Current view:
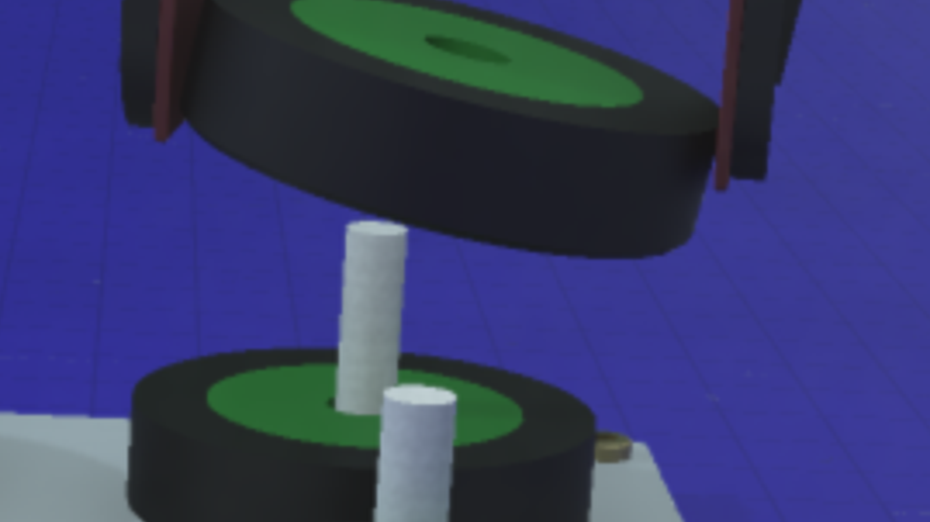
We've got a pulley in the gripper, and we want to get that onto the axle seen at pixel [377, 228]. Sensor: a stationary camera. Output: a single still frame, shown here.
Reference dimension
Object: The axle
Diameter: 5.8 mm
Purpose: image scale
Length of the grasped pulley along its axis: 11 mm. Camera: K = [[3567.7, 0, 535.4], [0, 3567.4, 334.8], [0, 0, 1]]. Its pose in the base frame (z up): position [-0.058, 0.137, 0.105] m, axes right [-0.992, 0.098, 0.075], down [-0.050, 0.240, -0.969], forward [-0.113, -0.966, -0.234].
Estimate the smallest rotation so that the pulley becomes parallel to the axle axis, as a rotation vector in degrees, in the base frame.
[2, 10, 0]

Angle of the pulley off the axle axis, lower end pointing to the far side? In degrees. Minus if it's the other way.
+1

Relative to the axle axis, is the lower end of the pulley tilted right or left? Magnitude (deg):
left, 10°

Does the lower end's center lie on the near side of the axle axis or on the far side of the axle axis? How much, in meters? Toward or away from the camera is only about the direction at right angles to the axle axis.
near side, 0.0354 m

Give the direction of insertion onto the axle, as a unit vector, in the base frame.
[0.00, 0.00, -1.00]

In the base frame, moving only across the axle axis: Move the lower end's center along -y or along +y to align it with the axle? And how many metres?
-y, 0.0357 m

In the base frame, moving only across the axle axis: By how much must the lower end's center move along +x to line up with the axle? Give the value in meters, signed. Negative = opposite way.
+0.0022
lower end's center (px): [435, 173]
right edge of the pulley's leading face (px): [689, 236]
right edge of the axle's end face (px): [407, 230]
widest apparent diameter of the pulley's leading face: 528 px
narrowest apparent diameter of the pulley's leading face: 112 px
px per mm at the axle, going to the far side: 2.2
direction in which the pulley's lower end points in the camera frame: [-0.25, 0.94, 0.25]
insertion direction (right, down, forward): [-0.08, 0.97, 0.23]

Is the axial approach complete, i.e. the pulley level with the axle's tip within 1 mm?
no
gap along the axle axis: 0.0126 m
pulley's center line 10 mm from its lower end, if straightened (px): [443, 57]
